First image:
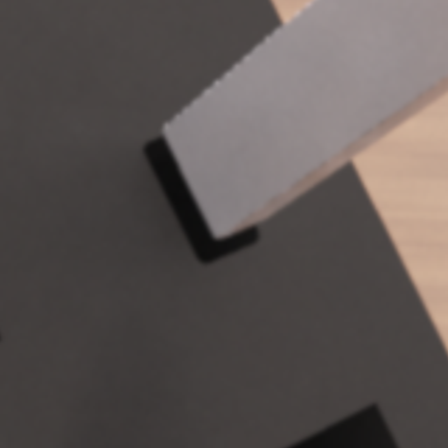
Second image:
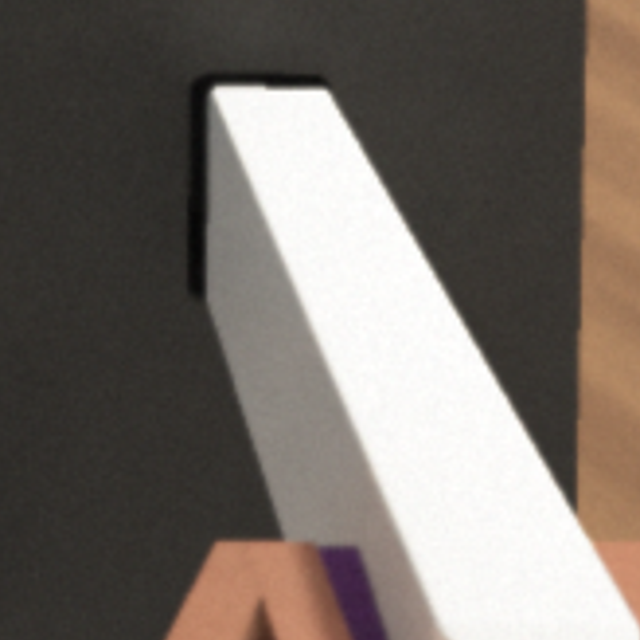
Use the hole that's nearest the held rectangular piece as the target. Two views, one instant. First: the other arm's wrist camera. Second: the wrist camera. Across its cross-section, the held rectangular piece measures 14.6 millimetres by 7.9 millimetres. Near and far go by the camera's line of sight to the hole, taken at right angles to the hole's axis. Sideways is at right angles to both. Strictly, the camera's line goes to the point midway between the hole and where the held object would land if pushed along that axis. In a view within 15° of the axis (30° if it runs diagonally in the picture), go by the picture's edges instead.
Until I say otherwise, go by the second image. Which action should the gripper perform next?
Move the held rectangular piece 1 mm farther from the camera. Then guide it straight in.
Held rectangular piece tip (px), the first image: (211, 176)
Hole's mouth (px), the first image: (201, 192)
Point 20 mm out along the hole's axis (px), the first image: (277, 134)
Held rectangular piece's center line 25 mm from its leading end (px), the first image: (310, 99)
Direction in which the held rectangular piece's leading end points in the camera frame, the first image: [-0.42, 0.24, 0.88]
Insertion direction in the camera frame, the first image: [-0.42, 0.24, 0.87]
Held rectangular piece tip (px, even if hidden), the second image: (265, 194)
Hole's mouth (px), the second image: (259, 192)
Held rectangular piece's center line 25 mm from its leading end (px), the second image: (311, 299)
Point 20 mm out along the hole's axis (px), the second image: (295, 272)
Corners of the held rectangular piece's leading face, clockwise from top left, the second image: (215, 94), (317, 94), (314, 293), (213, 293)
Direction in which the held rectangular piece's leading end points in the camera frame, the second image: [0.01, -0.09, 1.00]
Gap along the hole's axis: 4 mm
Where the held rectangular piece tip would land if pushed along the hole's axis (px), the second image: (259, 180)
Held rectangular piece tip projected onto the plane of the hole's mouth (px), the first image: (198, 186)
